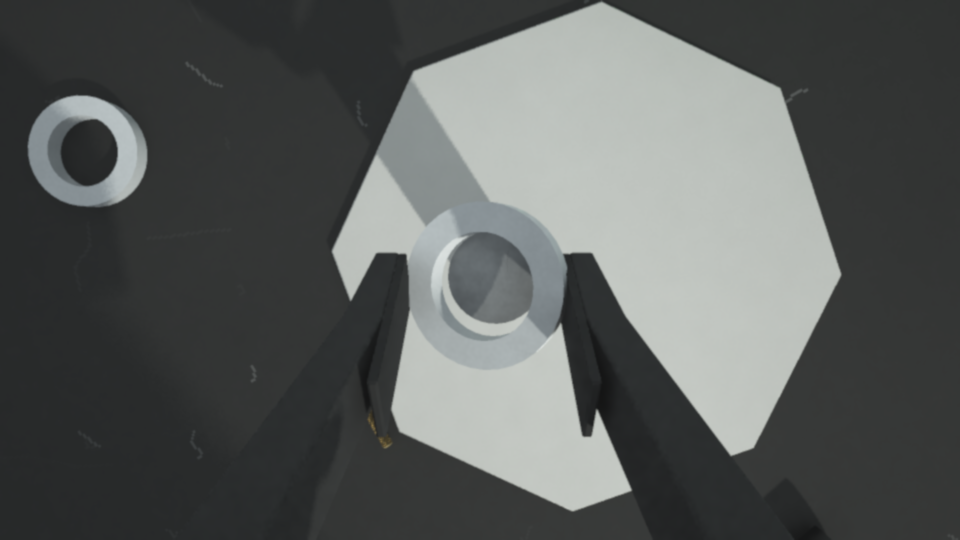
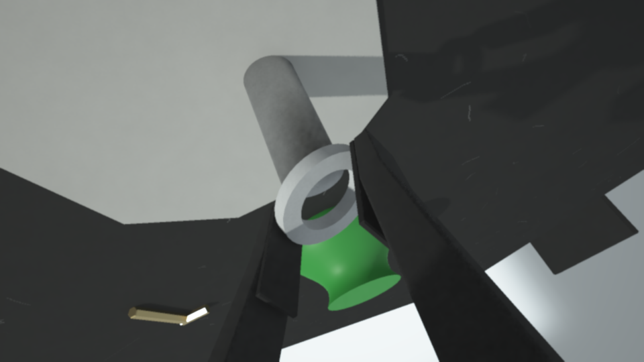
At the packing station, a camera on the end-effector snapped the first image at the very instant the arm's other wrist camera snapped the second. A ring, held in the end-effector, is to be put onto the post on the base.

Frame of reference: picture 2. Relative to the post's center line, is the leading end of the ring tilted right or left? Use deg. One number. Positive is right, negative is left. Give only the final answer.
-18
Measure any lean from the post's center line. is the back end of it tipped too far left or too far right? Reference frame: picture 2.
right
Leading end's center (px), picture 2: (321, 191)
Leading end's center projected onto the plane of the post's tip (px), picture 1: (489, 281)
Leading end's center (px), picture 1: (489, 283)
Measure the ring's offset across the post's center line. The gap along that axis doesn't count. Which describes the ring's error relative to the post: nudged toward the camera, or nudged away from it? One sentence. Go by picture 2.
It's nudged toward the camera.
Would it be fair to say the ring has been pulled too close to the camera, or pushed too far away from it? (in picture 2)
pulled
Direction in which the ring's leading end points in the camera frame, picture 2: [-0.58, -0.52, 0.63]
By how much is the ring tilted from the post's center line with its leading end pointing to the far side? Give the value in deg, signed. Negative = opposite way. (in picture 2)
12
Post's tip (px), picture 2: (314, 179)
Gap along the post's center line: 5 mm
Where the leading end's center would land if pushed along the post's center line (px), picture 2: (315, 176)
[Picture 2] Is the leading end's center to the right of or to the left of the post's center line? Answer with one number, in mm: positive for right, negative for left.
1
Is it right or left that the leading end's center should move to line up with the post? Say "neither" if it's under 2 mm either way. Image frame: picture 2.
neither
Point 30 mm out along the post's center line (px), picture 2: (359, 282)
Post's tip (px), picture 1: (495, 276)
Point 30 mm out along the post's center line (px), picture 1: (500, 292)
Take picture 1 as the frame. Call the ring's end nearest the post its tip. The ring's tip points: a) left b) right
b
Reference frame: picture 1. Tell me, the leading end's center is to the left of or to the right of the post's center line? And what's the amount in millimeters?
Left, 1 mm
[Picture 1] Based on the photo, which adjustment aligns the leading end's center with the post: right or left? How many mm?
Right, 1 mm
